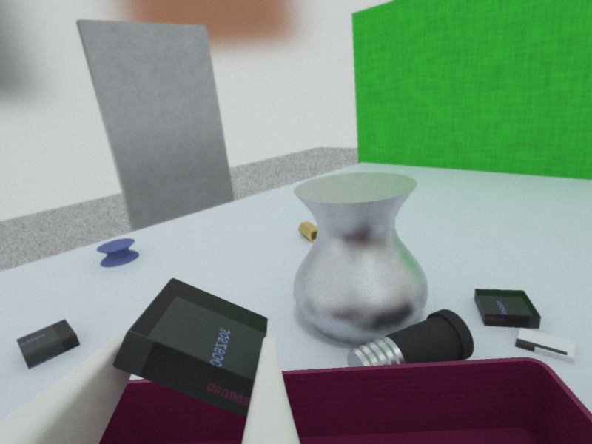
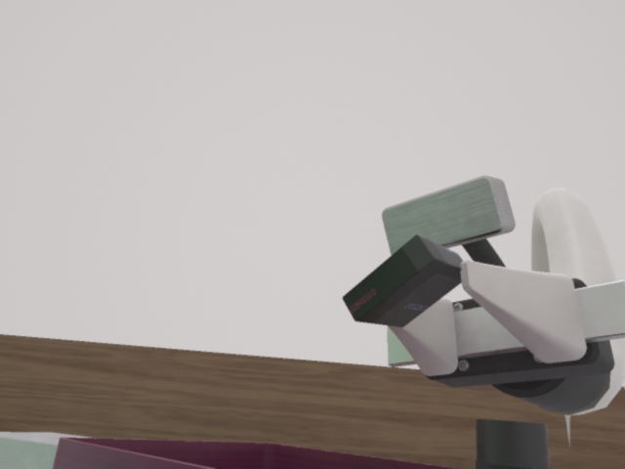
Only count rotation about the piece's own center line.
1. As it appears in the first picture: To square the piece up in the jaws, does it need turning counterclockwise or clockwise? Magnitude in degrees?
counterclockwise, 26°
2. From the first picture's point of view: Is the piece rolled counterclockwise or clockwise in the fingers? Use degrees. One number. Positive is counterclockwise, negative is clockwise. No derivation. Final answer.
-26
